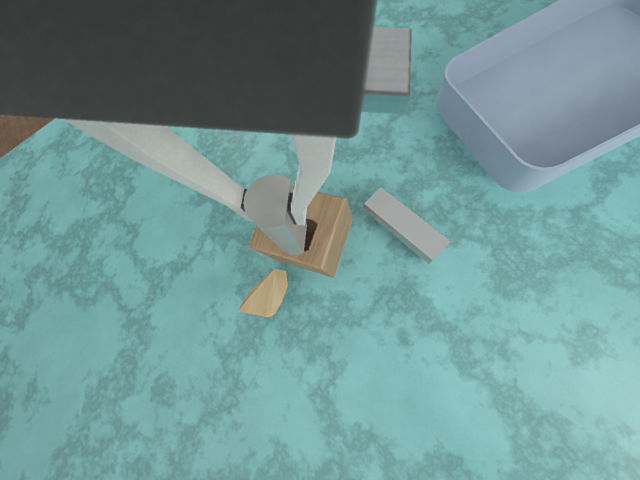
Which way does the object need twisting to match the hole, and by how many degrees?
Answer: Clockwise, 12.7°

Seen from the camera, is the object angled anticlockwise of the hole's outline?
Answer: Yes

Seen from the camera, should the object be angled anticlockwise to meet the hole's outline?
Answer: No

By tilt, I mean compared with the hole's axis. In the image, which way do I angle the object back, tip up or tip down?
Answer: Tip down

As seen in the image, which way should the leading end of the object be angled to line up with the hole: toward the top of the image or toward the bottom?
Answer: bottom

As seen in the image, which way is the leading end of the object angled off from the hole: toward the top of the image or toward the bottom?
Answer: top

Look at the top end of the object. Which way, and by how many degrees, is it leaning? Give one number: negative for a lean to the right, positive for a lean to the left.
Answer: -9.6°

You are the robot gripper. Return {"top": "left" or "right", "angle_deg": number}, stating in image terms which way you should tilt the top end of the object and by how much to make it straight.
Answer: {"top": "left", "angle_deg": 9.6}

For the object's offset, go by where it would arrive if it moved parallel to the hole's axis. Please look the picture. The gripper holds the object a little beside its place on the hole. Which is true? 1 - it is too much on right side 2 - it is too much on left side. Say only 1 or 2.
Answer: 2

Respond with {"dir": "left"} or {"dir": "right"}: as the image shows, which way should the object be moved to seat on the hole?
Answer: {"dir": "right"}

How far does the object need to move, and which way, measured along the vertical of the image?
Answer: 6.3 mm toward the top

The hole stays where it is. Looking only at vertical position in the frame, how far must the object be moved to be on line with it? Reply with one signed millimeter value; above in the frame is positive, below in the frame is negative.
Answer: +6.3 mm
